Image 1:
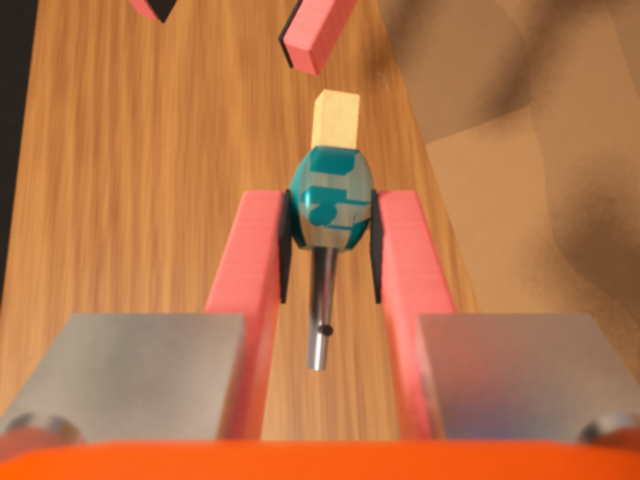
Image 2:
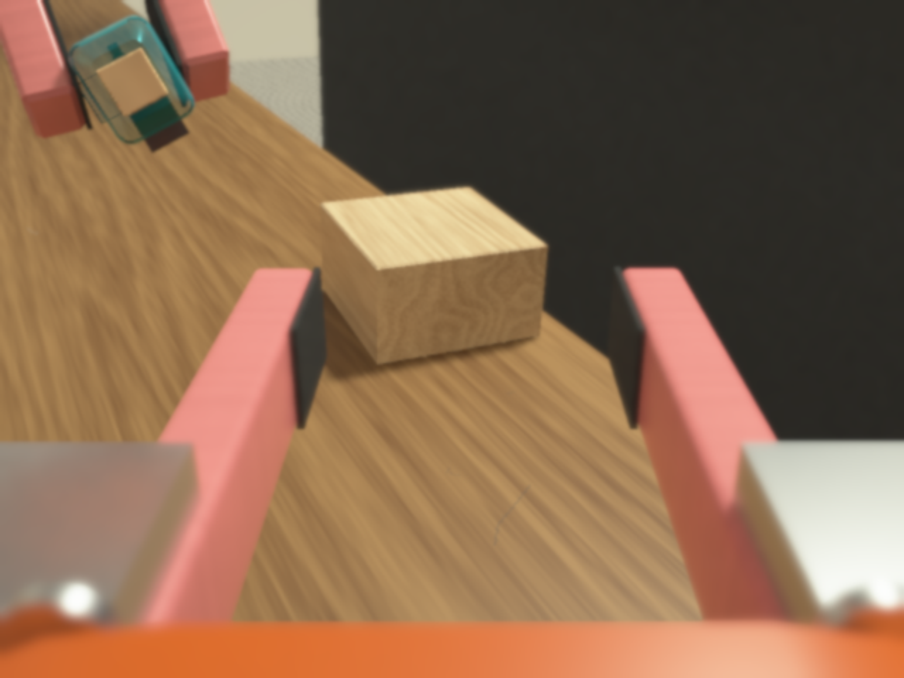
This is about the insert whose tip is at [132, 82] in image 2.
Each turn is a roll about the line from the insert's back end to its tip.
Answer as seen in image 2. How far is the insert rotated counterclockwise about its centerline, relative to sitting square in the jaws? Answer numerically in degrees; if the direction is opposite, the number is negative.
14
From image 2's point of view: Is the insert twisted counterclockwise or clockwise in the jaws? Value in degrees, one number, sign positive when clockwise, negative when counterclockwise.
-14
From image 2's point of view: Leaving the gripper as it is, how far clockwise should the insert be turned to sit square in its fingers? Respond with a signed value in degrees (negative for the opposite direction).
14
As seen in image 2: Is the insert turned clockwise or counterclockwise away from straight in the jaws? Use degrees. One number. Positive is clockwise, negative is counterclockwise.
-14
